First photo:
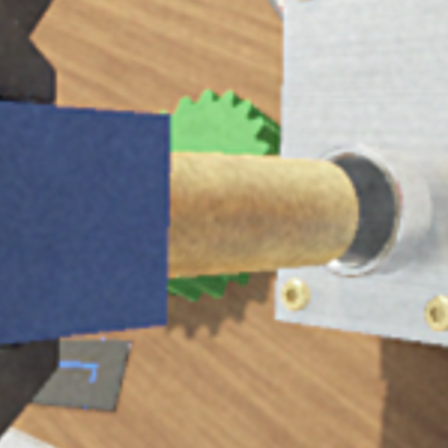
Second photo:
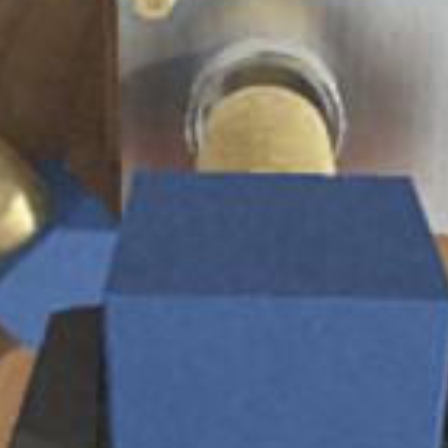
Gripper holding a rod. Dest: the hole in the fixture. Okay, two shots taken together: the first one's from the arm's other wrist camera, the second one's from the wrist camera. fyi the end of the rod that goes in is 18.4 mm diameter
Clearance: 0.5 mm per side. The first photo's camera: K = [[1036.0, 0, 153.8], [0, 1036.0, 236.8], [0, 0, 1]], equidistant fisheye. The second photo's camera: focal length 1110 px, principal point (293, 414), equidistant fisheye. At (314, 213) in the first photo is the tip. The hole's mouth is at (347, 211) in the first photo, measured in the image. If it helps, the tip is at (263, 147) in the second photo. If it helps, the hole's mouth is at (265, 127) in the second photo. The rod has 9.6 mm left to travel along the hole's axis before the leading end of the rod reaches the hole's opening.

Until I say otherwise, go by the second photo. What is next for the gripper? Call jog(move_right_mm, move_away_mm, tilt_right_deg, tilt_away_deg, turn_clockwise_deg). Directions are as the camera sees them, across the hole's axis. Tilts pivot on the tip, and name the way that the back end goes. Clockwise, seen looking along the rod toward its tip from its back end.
jog(0.3, 0.1, 0, 0, 0)
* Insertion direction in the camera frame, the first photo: [0.73, -0.02, 0.69]
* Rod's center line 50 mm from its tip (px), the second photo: (270, 305)
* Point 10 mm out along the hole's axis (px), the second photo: (266, 148)
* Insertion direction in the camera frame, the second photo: [-0.04, -0.54, 0.84]
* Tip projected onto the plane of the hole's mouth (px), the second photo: (263, 127)
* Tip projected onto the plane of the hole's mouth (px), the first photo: (347, 212)
